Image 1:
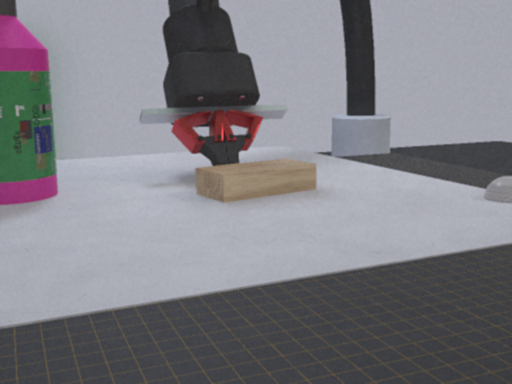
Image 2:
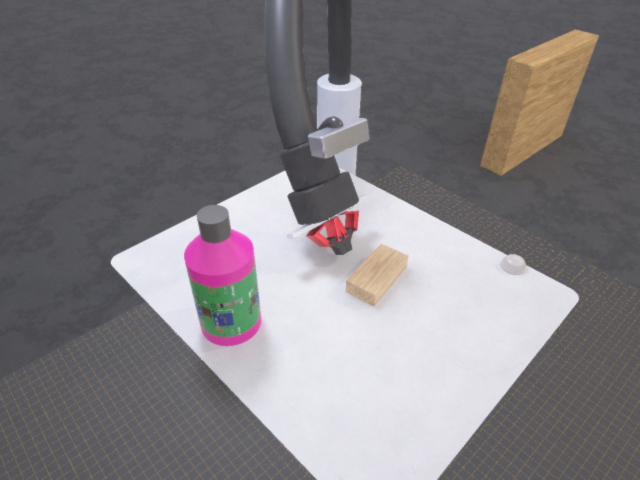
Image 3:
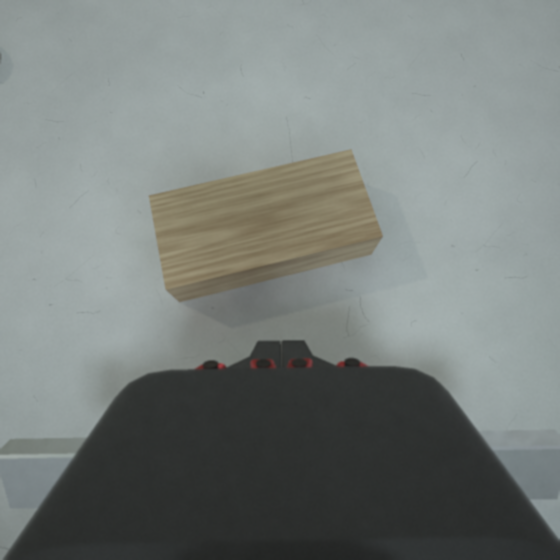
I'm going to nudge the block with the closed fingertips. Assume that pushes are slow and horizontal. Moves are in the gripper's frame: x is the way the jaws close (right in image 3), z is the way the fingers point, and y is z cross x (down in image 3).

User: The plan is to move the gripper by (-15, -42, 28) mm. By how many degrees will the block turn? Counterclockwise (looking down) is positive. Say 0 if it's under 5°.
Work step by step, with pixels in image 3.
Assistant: The push goes from (281, 361) to (239, 228).
In image 3, it goes mostly up.
The center of mass is at (264, 226).
The push's line passes left of the center of mass.
Pushing up, left of the center of mass, turns it clockwise.
Answer: -24
